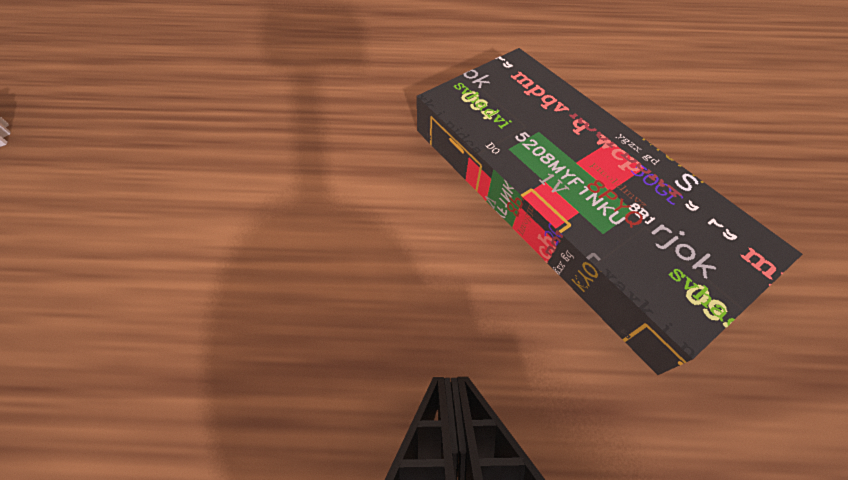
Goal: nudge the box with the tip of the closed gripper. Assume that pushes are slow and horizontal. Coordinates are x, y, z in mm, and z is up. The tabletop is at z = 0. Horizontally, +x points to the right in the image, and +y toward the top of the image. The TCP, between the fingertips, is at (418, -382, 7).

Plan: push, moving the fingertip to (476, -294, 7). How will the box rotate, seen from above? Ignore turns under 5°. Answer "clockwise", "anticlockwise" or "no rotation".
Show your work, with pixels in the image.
The push goes from (450, 390) to (568, 190).
In the image, it goes mostly up.
The center of mass is at (575, 181). Projected to the push's height, it's at (572, 187).
The push's line passes through the center of mass.
Pushing up, through the center of mass, slides it with almost no turn.
Answer: no rotation

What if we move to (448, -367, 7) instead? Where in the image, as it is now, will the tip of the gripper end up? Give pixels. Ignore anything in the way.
(530, 348)

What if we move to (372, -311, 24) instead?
(332, 196)

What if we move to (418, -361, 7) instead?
(448, 332)

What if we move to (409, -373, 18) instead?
(424, 355)

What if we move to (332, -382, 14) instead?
(192, 386)

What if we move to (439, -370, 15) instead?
(508, 348)
